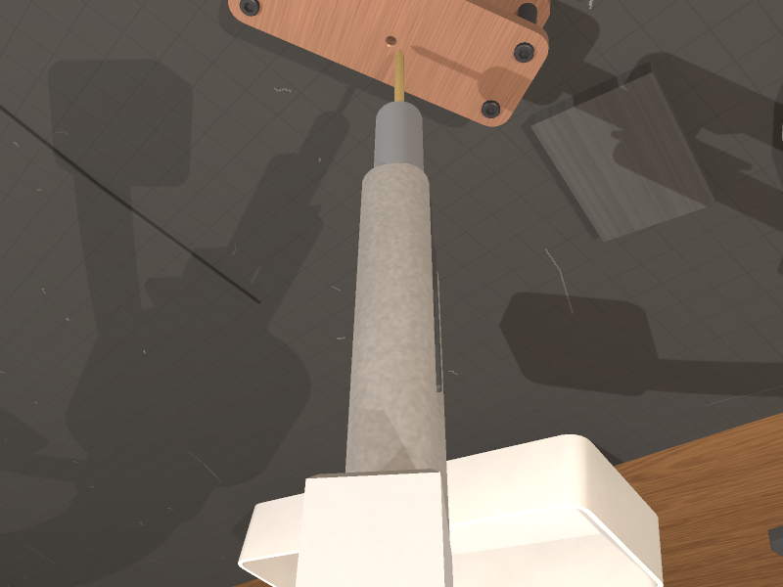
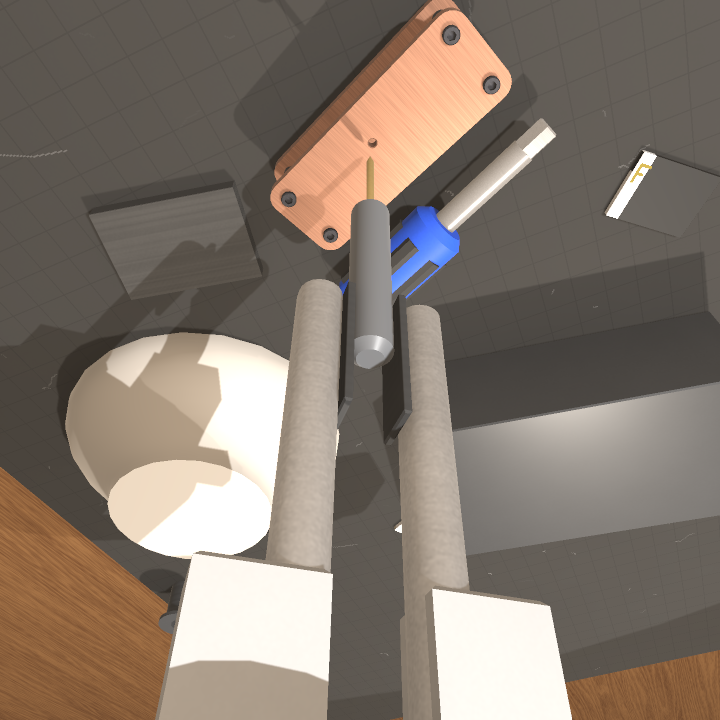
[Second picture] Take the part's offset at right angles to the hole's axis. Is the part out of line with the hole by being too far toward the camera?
No
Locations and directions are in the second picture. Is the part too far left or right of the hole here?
left
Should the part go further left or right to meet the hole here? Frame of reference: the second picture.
right
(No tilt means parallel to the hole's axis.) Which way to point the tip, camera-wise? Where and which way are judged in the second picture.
Away from the camera.
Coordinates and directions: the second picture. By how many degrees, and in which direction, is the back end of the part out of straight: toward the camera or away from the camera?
7°, away from the camera
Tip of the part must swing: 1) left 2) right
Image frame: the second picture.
1
